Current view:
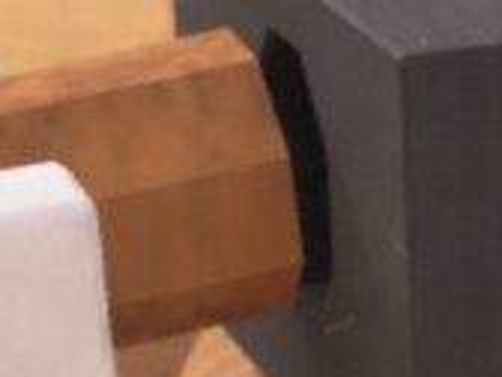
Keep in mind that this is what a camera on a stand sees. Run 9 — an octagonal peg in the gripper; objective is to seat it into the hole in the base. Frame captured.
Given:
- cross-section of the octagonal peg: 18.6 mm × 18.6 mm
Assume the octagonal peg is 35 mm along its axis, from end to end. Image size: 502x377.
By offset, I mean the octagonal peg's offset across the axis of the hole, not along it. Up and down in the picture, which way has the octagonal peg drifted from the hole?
Up
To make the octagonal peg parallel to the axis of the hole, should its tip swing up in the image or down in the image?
down
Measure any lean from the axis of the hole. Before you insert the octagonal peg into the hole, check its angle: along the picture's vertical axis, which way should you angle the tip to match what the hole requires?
Down
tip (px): [259, 169]
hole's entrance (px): [291, 177]
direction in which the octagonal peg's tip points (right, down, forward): [0.95, -0.24, 0.18]
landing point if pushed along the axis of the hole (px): [290, 164]
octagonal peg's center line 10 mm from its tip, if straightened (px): [121, 187]
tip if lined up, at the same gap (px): [260, 181]
